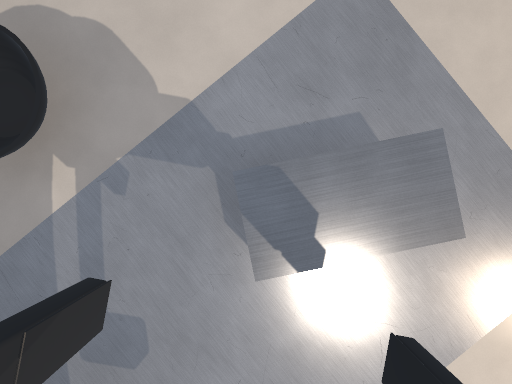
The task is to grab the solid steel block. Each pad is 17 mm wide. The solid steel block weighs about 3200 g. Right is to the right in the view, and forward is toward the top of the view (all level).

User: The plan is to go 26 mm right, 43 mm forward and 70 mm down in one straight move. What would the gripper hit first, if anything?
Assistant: The solid steel block
